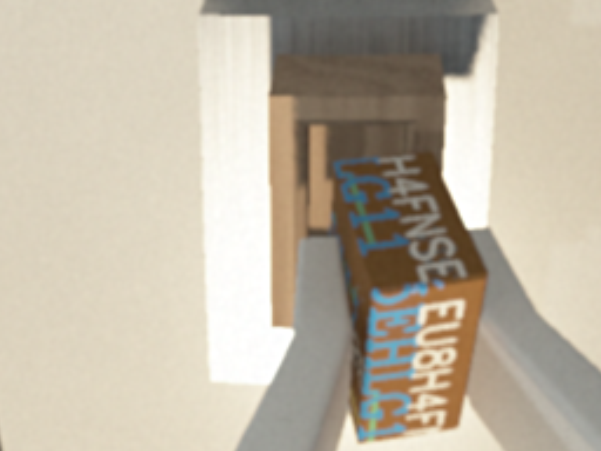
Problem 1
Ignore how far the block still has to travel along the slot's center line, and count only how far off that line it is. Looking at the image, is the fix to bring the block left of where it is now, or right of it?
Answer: The fix is to bring it left.

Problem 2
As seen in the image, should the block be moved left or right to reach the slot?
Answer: Left

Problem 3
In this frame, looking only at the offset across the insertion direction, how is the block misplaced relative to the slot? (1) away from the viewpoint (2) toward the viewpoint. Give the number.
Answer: 2

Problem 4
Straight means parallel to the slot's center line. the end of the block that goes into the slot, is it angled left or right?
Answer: left

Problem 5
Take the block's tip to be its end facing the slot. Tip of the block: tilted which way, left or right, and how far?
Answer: 12° to the left

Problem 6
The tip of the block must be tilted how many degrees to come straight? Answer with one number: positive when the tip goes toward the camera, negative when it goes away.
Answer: -10°
